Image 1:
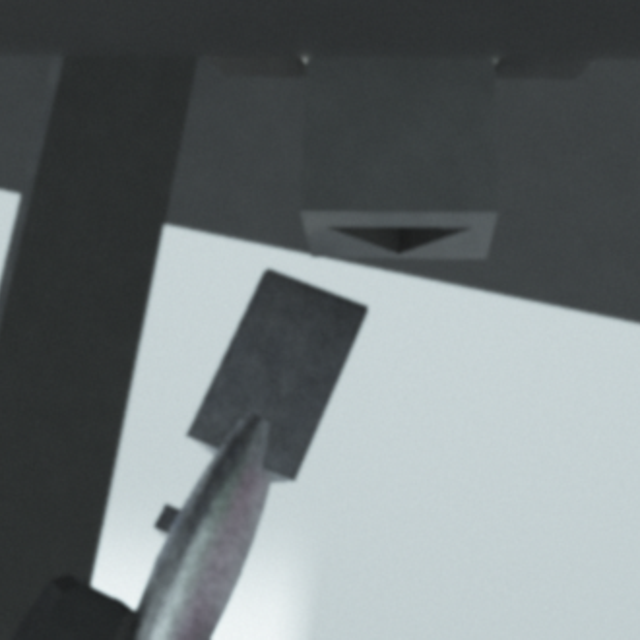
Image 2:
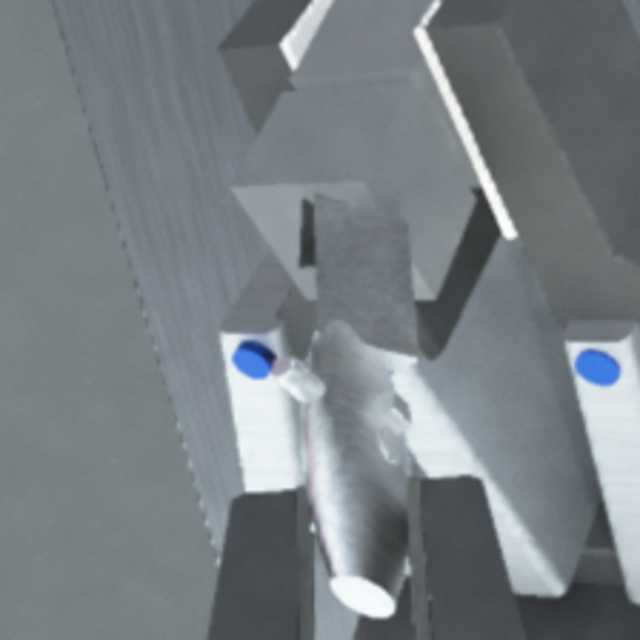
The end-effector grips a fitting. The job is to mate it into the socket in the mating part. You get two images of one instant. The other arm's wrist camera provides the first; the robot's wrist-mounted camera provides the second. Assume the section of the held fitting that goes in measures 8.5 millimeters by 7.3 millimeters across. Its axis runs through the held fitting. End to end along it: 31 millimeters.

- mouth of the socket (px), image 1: [399, 236]
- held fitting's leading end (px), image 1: [321, 297]
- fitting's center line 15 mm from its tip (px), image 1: [234, 490]
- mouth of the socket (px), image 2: [333, 243]
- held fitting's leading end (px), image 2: [346, 224]
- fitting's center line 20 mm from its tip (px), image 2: [356, 443]
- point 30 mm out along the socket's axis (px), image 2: [180, 565]
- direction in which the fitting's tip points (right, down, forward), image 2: [-0.11, -0.65, 0.75]
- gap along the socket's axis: 3.3 mm
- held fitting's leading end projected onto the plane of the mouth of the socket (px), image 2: [361, 193]
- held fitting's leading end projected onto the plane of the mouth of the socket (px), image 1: [322, 253]
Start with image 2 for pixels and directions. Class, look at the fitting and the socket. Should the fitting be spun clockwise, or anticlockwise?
clockwise
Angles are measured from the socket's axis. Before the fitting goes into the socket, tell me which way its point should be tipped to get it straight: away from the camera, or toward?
Toward
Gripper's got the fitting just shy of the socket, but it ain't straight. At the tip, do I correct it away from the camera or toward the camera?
Toward
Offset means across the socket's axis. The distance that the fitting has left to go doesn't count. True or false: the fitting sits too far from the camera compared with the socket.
False
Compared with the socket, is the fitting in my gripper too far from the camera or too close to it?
It's too close to the camera.
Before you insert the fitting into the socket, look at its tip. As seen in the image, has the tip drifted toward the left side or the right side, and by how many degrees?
The left side, 21 degrees
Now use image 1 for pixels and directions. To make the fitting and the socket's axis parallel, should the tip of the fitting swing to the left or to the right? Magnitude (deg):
22° left
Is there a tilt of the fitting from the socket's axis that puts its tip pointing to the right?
yes
